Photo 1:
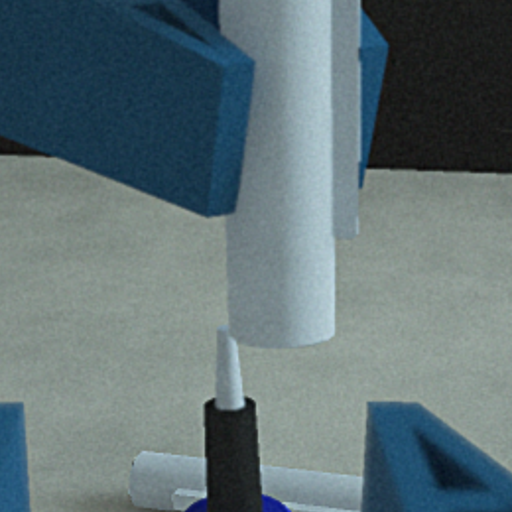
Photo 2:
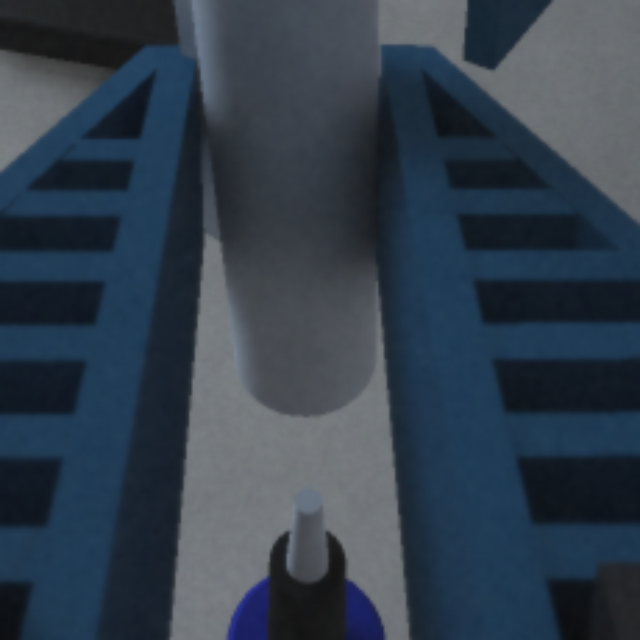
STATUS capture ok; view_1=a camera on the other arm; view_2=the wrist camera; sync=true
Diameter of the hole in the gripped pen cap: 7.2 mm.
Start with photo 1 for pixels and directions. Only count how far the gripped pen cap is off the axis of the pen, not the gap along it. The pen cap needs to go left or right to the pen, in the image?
Left
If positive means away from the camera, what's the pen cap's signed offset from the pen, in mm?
-8.9 mm
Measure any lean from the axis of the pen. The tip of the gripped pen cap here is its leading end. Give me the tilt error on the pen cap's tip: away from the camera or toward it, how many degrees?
Toward the camera, 2°
